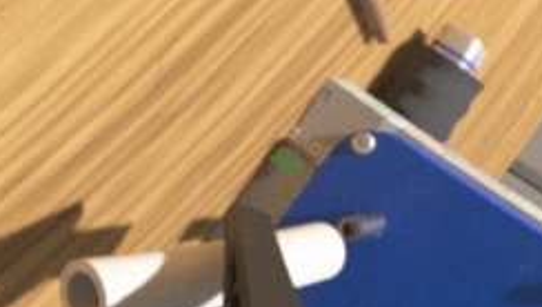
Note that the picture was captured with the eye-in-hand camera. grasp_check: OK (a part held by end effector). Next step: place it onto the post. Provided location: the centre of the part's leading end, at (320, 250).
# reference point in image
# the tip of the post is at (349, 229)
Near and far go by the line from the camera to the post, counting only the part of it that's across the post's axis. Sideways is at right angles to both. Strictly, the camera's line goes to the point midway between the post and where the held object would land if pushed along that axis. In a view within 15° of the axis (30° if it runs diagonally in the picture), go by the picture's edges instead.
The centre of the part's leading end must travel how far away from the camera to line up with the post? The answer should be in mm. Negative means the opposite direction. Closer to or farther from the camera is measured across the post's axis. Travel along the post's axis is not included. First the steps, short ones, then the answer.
Leading end at (320, 250), post at (349, 229)
Gap along the axis ≈ 24.7 mm
Pushed straight on, it lands at (361, 239)
Its miss has a component of 9.1 px toward the camera
Scale that way ≈ 4.67 px/mm
Offset = 9.1 / 4.67 = 1.9 mm
=> 1.9

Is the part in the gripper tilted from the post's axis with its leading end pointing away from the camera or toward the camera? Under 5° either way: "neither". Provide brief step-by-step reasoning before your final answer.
If it were straight, the part would be seen about 21° from end-on
It's seen about 38° from end-on
Its tail end leans 38 - 21 = 17° away from the camera, so its leading end points toward the camera
=> Toward

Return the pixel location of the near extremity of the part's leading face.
(344, 244)

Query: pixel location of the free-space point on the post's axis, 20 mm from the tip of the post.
(315, 236)

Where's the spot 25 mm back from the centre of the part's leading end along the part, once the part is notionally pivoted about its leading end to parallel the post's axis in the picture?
(263, 265)

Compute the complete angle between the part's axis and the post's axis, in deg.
17
